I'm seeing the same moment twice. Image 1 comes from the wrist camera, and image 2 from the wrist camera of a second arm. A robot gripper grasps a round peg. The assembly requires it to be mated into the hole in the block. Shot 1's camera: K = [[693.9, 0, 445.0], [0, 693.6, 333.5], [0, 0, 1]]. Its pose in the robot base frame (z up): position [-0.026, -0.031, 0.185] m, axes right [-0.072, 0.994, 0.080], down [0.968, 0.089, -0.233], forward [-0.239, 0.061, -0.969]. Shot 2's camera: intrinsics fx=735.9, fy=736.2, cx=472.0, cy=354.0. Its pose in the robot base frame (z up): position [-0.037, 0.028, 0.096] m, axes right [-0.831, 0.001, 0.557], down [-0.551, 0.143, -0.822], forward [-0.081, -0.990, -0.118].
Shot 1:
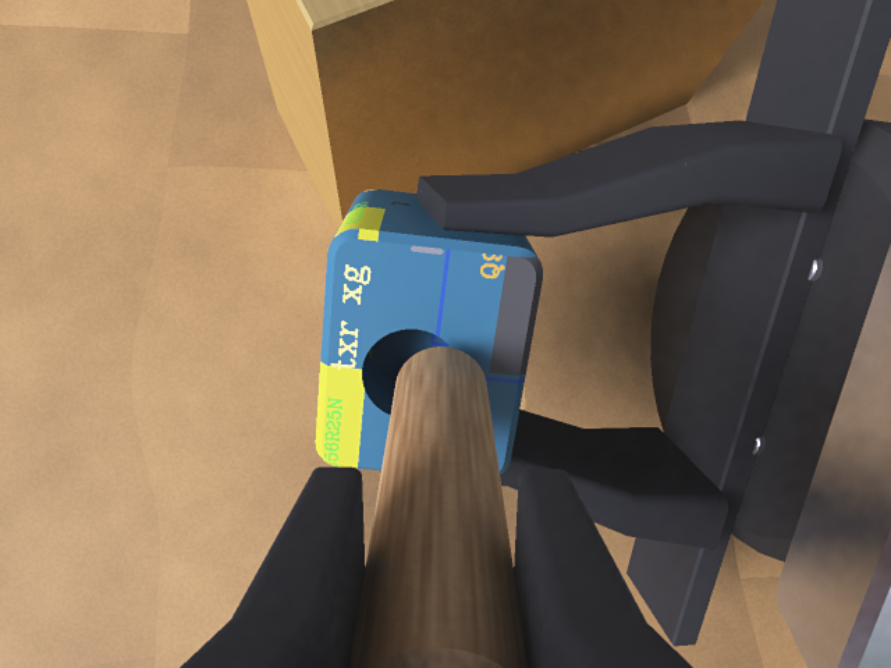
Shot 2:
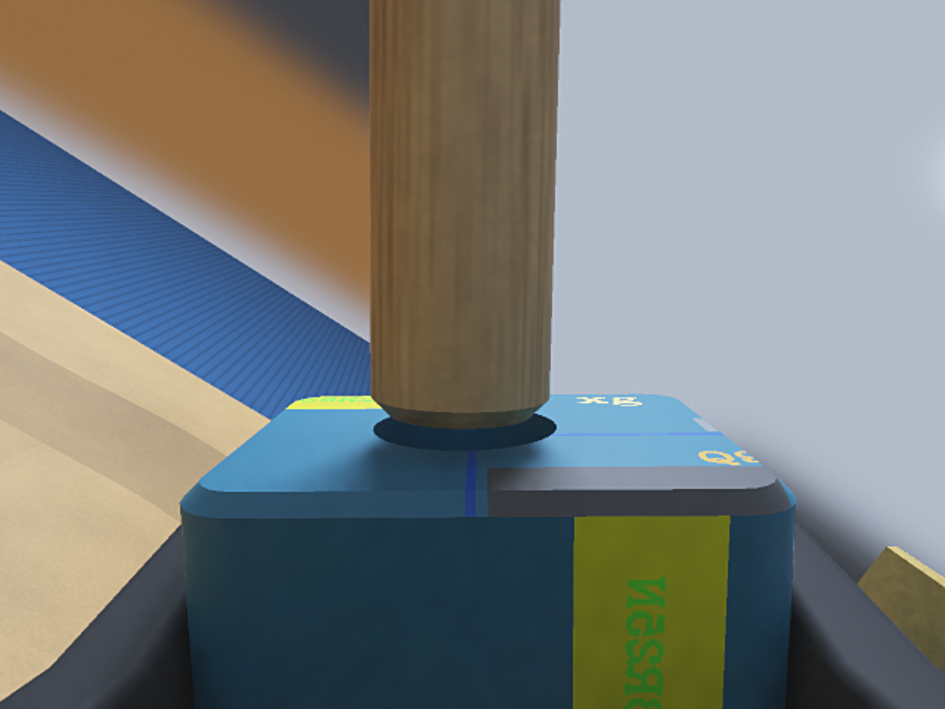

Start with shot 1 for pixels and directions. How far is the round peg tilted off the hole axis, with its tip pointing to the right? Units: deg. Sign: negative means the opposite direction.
1

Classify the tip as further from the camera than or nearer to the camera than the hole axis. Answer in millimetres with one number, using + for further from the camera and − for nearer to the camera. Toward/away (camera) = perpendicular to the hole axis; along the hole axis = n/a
1

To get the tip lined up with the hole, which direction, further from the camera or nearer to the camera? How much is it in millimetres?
nearer, 1 mm

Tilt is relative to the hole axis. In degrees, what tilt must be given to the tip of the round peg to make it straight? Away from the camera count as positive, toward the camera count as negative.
-2°

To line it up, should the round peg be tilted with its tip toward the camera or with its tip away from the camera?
Tilt it 2° with its tip toward the camera.
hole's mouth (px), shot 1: (411, 375)
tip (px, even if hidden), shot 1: (441, 385)
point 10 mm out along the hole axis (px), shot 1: (409, 406)
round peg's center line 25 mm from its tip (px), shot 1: (440, 475)
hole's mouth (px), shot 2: (465, 425)
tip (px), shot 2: (460, 413)
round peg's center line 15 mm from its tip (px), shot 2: (462, 206)
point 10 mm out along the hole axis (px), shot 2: (463, 300)
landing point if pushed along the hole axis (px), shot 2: (460, 440)
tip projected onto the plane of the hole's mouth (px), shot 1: (441, 379)
